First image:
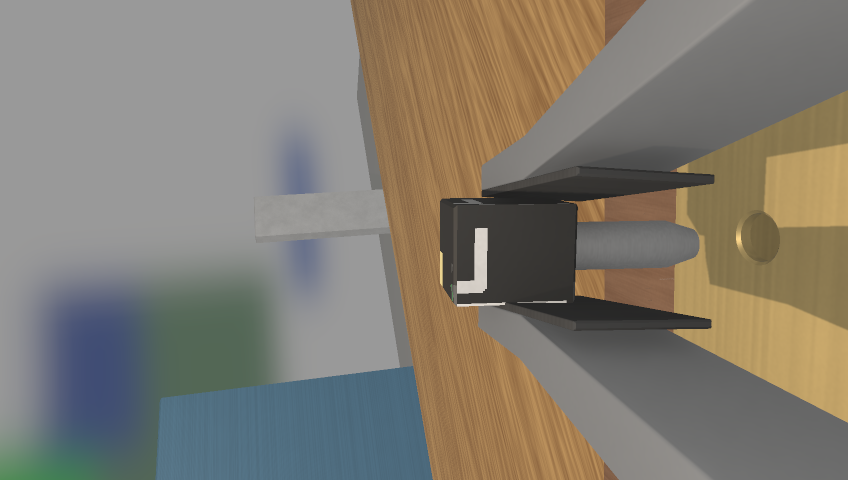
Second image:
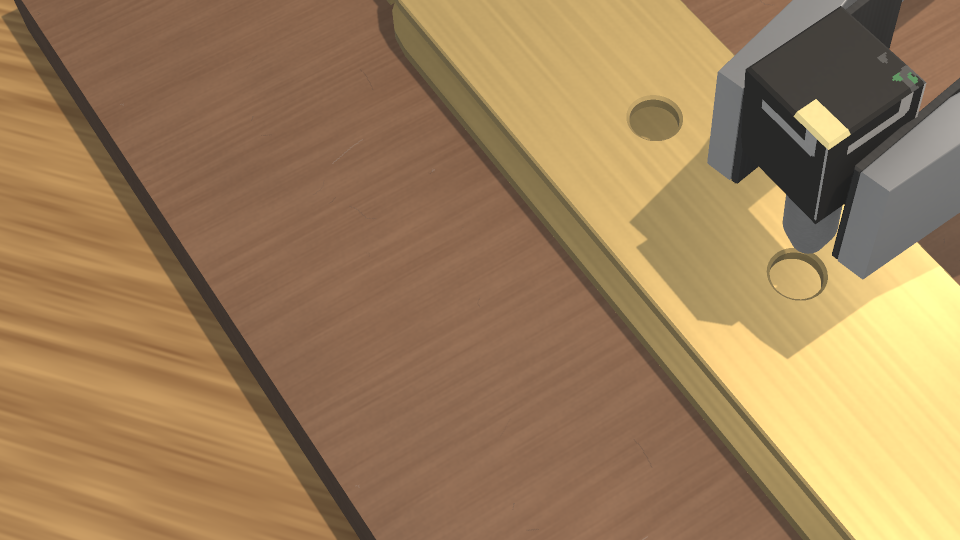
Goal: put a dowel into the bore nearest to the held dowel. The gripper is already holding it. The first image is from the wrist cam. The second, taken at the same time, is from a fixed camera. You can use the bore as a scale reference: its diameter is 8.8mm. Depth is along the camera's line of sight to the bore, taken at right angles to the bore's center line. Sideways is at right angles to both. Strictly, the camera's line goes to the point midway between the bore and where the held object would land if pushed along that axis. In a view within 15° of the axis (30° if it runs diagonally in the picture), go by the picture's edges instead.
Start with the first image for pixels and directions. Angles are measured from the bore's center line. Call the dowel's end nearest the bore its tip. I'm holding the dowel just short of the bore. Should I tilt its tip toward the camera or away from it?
Away from the camera.

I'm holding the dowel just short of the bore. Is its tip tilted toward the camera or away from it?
Toward the camera.

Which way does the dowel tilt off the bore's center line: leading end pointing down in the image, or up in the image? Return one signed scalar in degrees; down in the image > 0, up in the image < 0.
4

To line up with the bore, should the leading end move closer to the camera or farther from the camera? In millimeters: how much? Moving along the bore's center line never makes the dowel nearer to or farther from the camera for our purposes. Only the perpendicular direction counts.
closer, 1.2 mm

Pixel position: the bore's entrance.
[756, 237]

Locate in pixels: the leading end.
[690, 243]

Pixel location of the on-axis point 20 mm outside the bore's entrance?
[658, 246]

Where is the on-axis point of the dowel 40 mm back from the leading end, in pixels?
[467, 248]

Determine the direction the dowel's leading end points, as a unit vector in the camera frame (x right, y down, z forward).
[0.99, -0.02, 0.11]

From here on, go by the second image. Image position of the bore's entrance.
[797, 273]

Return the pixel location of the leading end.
[807, 238]

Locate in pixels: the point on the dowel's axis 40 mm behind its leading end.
[832, 90]

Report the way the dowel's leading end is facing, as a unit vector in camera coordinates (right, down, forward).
[0.14, 0.46, 0.88]

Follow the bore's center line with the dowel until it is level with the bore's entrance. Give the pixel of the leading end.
[792, 278]

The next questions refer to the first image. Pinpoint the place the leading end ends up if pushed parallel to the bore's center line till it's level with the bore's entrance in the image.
[751, 238]
